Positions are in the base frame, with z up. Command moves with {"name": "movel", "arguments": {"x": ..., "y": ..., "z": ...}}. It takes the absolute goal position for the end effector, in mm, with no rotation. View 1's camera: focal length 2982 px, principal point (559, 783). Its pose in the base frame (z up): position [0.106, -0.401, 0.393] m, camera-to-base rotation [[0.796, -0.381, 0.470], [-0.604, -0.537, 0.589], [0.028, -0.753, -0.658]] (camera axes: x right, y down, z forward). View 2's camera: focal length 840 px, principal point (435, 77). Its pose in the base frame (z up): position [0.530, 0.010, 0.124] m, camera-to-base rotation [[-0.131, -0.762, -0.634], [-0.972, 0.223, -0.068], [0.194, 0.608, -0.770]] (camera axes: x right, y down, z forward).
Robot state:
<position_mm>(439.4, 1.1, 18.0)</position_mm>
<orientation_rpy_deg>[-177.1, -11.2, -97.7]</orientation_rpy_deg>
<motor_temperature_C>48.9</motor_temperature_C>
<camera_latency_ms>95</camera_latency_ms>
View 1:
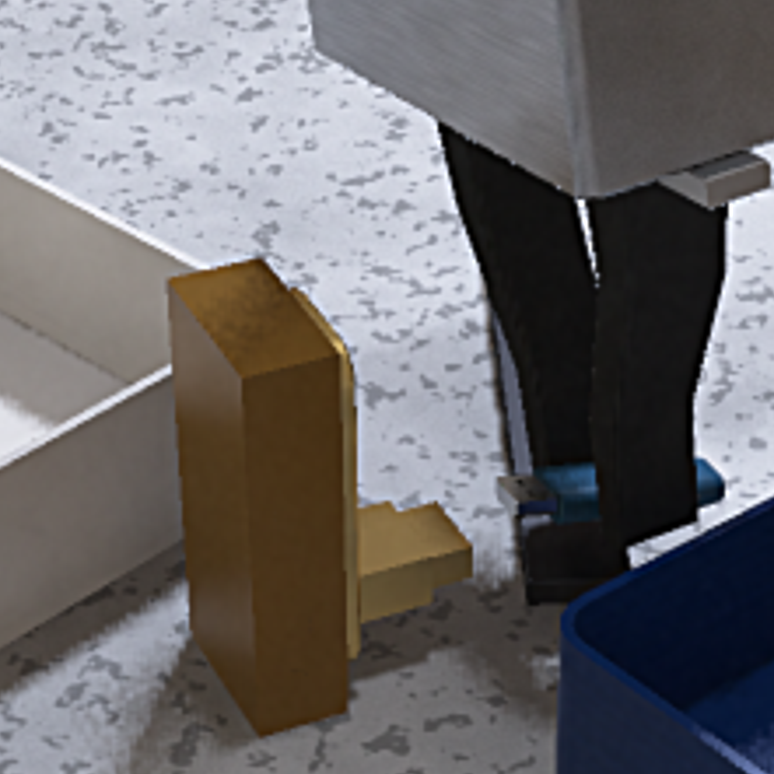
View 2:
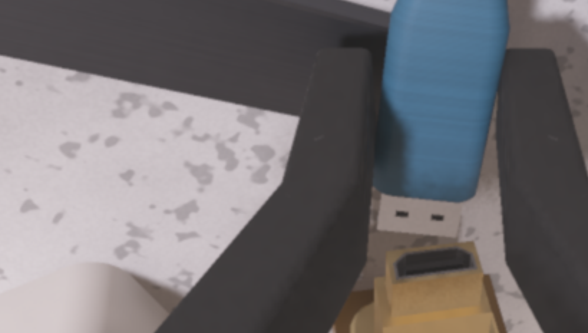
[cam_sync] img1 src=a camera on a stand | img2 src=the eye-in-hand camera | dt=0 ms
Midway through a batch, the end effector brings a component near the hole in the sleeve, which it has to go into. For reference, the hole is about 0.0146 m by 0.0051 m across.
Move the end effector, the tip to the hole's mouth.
{"name": "movel", "arguments": {"x": 424.8, "y": -0.7, "z": 15.0}}
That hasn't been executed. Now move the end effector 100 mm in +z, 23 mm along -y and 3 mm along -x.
{"name": "movel", "arguments": {"x": 436.4, "y": -21.9, "z": 118.0}}
